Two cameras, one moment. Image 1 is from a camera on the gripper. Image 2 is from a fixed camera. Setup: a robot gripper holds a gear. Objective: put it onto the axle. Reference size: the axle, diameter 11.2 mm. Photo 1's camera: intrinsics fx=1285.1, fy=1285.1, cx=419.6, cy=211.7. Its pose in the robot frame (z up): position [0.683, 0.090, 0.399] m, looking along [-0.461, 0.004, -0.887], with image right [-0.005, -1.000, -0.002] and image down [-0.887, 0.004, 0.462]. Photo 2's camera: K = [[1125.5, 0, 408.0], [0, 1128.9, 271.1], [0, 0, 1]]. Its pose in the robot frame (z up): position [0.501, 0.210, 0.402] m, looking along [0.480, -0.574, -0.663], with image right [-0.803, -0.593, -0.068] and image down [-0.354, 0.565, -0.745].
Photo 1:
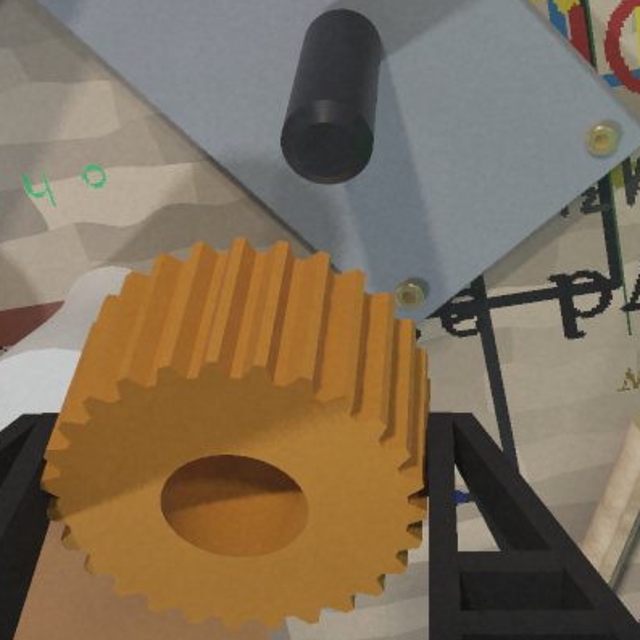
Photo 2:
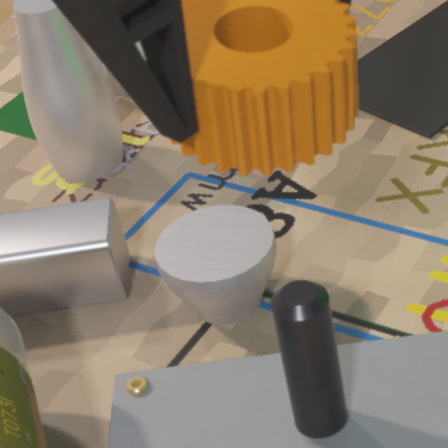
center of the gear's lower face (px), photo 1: [259, 376]
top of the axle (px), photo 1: [325, 150]
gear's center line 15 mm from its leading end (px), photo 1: [235, 501]
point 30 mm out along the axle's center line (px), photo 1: [305, 277]
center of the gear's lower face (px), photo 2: [261, 110]
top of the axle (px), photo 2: [298, 292]
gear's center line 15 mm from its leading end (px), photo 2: [253, 32]
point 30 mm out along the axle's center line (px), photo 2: [275, 163]
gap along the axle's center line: 43 mm
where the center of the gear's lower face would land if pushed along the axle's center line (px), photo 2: [297, 307]
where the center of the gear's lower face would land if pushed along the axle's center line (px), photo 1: [300, 169]

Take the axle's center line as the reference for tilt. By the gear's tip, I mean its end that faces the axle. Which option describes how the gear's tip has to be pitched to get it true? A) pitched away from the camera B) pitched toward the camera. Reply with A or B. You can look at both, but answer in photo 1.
A

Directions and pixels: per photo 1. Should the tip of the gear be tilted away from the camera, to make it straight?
Yes

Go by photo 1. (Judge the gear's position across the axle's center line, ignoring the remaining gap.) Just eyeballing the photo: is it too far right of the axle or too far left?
It's too far left.

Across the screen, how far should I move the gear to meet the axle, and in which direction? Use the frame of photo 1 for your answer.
3 mm to the right

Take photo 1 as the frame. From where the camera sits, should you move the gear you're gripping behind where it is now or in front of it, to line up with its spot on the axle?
In front

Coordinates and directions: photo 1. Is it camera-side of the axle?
No.
